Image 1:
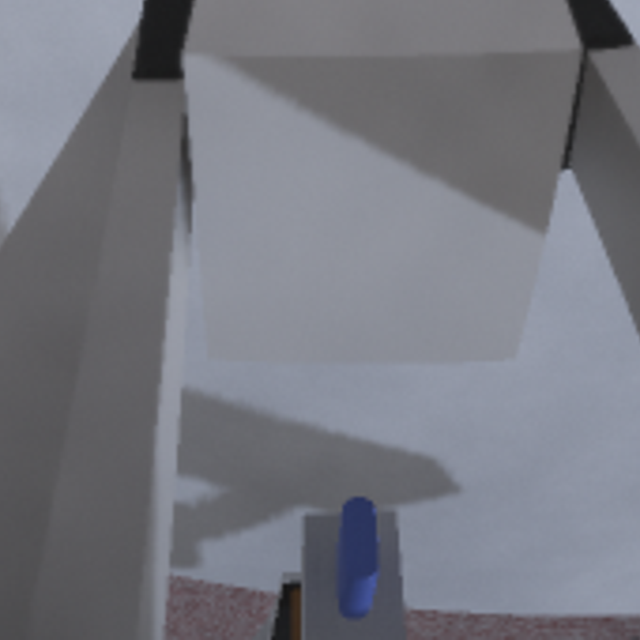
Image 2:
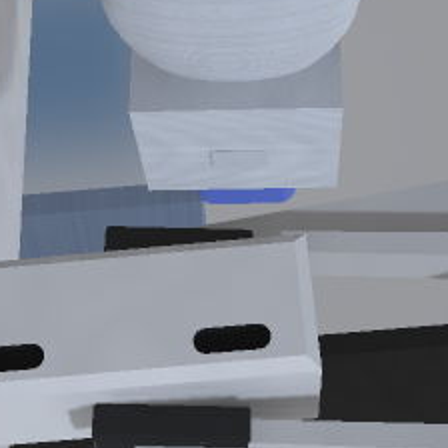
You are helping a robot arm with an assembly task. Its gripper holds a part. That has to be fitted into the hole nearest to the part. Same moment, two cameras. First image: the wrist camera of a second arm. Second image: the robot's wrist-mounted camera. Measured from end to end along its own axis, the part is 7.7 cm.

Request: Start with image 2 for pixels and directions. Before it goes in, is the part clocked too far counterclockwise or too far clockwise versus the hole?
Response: clockwise

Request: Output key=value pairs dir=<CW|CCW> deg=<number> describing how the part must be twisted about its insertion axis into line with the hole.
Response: dir=CCW deg=4.6

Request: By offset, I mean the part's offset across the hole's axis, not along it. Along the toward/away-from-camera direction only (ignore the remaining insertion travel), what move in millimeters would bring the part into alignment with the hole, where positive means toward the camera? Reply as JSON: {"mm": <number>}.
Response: {"mm": 3.7}

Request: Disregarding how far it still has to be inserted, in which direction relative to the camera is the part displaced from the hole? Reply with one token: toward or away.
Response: away

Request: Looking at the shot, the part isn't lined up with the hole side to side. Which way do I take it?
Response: Left
